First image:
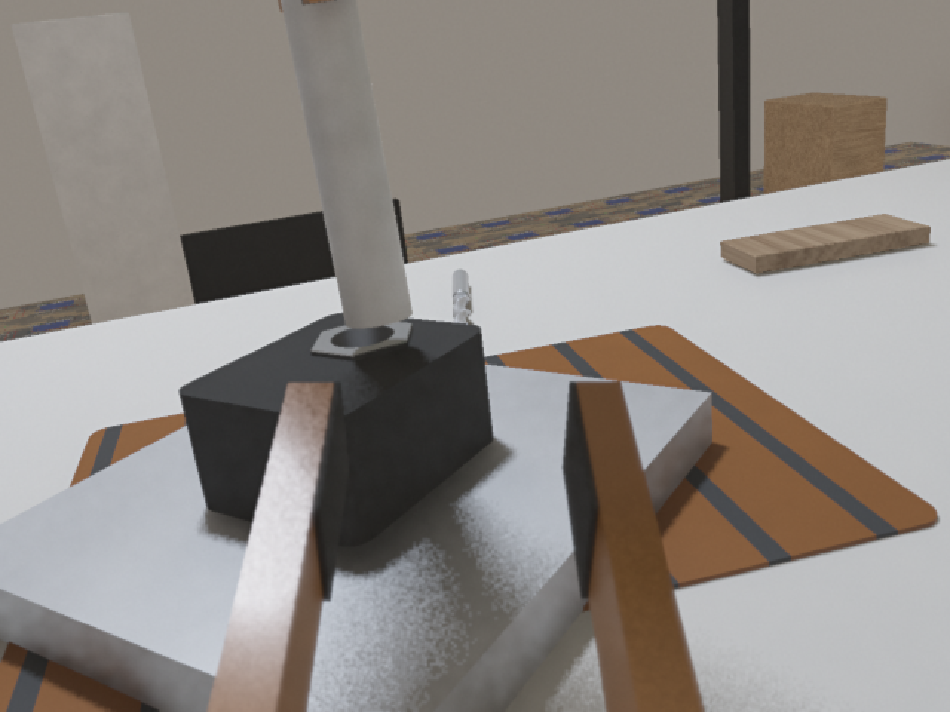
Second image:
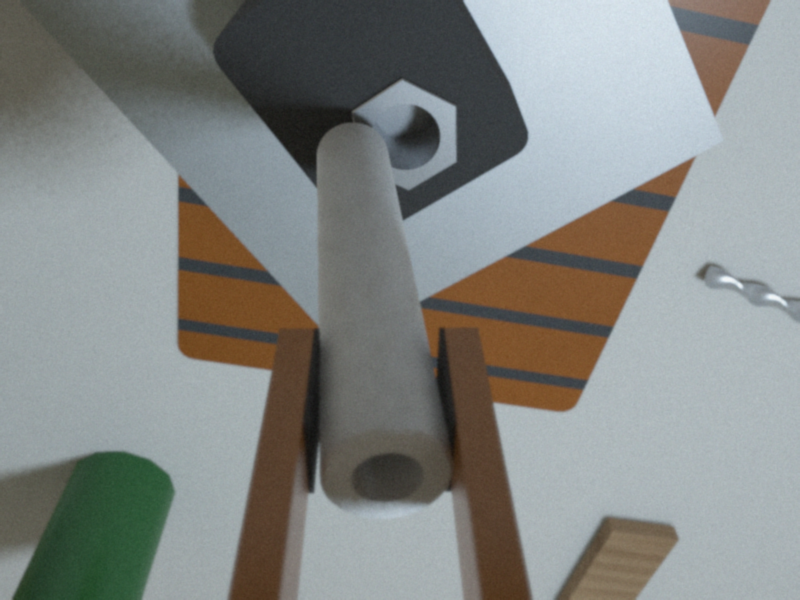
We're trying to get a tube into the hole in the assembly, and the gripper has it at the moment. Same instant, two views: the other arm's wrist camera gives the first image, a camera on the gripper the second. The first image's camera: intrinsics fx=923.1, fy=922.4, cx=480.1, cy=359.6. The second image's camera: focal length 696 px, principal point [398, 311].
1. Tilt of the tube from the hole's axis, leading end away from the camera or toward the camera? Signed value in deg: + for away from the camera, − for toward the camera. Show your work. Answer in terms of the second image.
Leading end at [352, 157]
50 mm back along its center line: [362, 243]
If it were straight, that would be at [340, 245]
The difference has a component of 2.5 px toward the camera
At about 3.63 px/mm, that's 2.5 / 3.63 = 0.7 mm
Its rear end leans asin(0.7 / 50) = 1° that way, so its leading end points away from the camera
=> 1
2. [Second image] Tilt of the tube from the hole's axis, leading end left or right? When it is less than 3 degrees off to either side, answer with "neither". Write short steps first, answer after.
Leading end at [352, 157]
50 mm back along its center line: [362, 243]
If it were straight, that would be at [340, 245]
The difference has a component of 21.1 px right
At about 4.24 px/mm, that's 21.1 / 4.24 = 5.0 mm
Its rear end leans asin(5.0 / 50) = 6° that way, so its leading end points left
=> left
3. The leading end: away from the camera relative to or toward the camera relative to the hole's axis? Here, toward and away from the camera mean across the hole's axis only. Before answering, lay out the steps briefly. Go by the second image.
The second image: leading end at [352, 157], hole at [405, 137]
The first image: leading end at [379, 319], hole at [362, 336]
Let g be the gap along the axis, d the offset away from the second image's camera, and s the offset to the right in the second image
s ≈ -15.4 mm
In the second image it looks 5.2 mm out along the axis: 0.38 g + 0.92 d + 0.09 s = 5.2
In the first image it looks 4.4 mm out along the axis: 0.95 g + 0.06 d + 0.31 s = 4.4
Solving: g = 9.5 mm, d = 3.3 mm
=> away
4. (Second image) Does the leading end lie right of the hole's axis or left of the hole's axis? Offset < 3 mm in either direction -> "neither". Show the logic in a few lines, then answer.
Leading end at [352, 157], hole at [405, 137]
Gap along the axis ≈ 9.4 mm
Pushed straight in, it lands at [354, 144]
Its miss has a component of 50.9 px left
Scale that way ≈ 3.3 px/mm
Offset = 50.9 / 3.3 = 15.4 mm
=> left
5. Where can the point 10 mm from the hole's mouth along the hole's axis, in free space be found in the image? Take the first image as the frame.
[357, 306]
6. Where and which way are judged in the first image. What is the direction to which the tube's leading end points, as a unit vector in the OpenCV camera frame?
[0.15, 0.95, 0.27]
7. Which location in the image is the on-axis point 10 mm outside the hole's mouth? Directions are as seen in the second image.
[405, 151]
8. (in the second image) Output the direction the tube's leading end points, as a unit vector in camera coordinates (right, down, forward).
[-0.10, -0.59, 0.80]
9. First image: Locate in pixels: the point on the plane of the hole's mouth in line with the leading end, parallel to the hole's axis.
[383, 347]
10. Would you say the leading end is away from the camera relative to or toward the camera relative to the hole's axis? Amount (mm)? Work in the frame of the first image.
14.5 mm toward
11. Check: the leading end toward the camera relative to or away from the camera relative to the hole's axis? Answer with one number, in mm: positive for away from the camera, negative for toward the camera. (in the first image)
-14.5
